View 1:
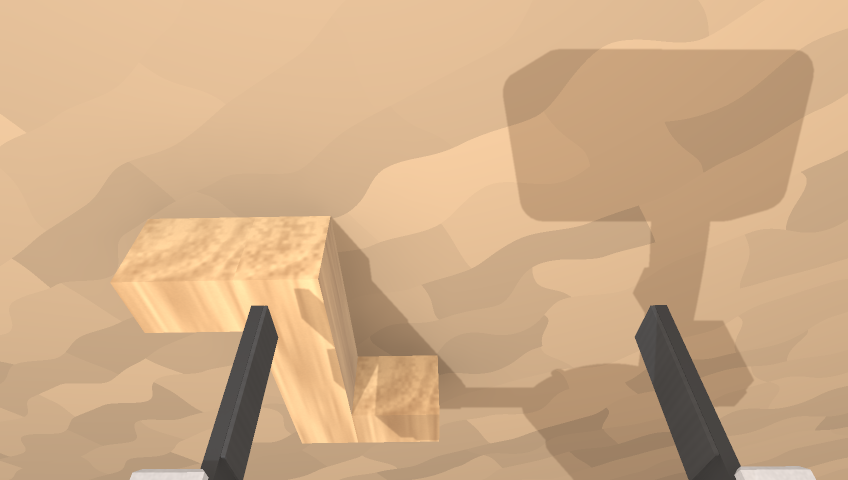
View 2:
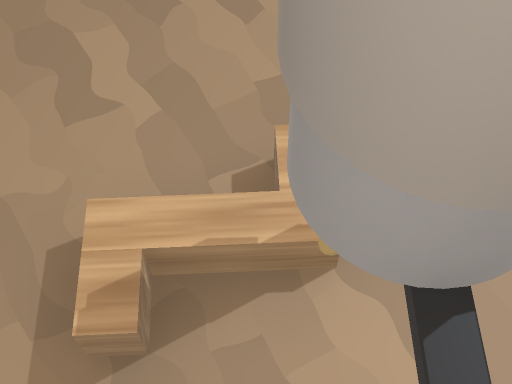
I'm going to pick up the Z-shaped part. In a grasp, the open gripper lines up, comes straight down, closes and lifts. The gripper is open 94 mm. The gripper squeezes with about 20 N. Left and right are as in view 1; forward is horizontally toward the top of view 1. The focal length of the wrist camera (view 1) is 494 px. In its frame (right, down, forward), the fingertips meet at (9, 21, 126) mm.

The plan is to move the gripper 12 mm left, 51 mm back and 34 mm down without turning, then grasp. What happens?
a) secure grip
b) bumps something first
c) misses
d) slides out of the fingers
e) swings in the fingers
b

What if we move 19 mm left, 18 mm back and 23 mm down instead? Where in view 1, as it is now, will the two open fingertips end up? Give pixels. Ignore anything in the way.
(240, 296) and (539, 296)

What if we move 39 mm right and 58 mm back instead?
(427, 425) and (705, 425)

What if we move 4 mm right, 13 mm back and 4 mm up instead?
(294, 363) and (645, 362)

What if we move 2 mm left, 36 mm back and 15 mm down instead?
(300, 351) and (588, 351)

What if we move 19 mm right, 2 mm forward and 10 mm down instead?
(351, 285) and (702, 285)

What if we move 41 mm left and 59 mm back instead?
(189, 428) and (468, 427)
